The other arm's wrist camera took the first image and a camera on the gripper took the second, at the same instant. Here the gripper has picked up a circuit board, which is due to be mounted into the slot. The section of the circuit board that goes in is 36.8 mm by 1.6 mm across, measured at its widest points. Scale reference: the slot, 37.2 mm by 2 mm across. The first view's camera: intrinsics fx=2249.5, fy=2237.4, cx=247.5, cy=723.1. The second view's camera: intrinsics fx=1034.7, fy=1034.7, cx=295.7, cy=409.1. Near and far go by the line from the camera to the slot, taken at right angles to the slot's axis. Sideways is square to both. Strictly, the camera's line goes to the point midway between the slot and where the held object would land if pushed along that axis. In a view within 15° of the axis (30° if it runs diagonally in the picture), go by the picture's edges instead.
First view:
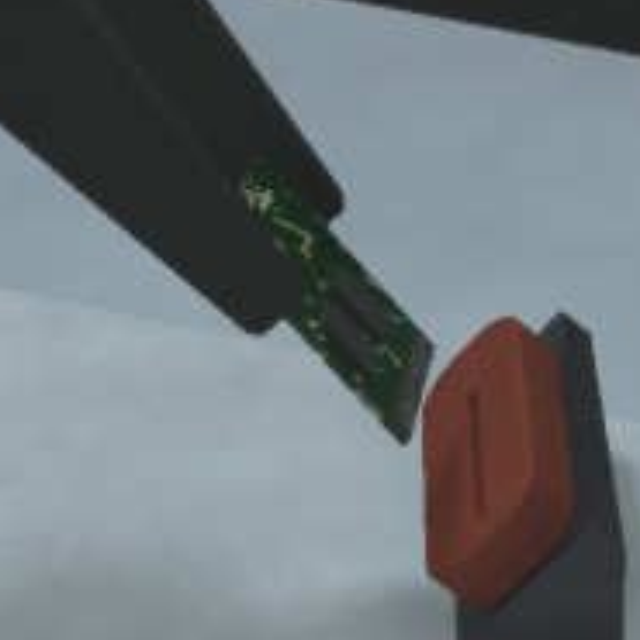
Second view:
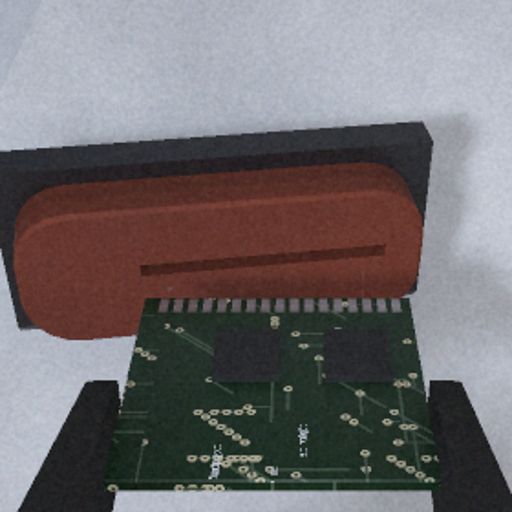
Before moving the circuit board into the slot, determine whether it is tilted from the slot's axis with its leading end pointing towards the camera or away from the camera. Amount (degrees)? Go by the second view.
Away, 9.0°
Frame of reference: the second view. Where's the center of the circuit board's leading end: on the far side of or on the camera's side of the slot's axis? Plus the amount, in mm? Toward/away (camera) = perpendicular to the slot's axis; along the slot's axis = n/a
Camera's side, 2 mm
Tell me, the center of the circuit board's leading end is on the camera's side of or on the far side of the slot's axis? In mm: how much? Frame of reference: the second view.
Camera's side, 2 mm
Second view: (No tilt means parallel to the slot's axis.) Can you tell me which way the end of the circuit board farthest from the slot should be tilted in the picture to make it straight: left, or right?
Right
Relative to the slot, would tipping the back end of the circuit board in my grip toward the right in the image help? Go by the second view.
Yes
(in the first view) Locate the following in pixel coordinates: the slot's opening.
[476, 453]
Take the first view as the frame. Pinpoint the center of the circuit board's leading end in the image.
[420, 395]
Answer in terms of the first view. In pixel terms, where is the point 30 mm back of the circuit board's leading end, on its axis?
[283, 245]
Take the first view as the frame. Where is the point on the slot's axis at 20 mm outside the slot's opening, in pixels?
[375, 377]
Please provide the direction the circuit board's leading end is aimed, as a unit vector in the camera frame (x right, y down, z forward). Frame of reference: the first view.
[0.68, 0.68, 0.27]
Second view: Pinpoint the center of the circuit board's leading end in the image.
[277, 302]
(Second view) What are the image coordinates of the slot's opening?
[264, 260]
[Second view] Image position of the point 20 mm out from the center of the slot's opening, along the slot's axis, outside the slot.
[285, 344]
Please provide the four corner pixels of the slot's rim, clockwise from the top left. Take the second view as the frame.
[139, 265], [385, 244], [384, 255], [141, 276]
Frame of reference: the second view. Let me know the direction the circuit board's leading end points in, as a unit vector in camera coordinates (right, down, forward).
[0.00, -0.59, 0.81]
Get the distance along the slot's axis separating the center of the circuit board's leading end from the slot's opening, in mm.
13 mm
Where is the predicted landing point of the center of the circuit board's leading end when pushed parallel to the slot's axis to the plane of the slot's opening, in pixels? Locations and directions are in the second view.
[264, 249]
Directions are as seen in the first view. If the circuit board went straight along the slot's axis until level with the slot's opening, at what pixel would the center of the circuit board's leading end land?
[485, 444]
